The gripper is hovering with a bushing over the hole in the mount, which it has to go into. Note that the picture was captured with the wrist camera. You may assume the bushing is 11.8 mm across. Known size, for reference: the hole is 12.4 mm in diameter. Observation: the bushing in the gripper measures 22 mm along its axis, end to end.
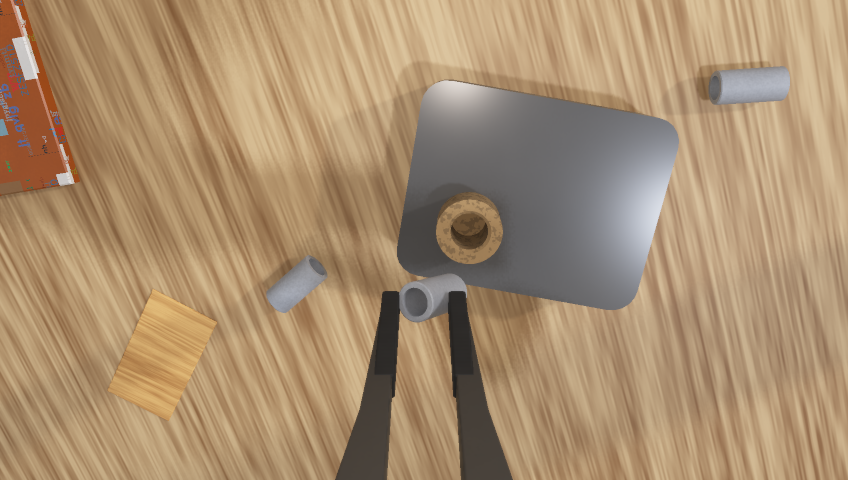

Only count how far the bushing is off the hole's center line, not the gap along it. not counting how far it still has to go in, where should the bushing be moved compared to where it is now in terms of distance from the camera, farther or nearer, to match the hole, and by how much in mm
nearer, 16 mm

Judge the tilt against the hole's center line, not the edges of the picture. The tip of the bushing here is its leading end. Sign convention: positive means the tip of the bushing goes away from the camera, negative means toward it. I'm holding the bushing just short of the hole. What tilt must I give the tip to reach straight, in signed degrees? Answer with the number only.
-12

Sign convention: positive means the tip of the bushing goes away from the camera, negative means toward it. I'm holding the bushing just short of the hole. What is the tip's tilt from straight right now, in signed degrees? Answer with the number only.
12

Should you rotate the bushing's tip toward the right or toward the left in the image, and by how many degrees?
Toward the left, 26°

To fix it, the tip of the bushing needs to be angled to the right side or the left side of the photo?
It needs to be angled to the left side.

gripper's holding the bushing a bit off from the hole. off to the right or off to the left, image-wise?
to the left
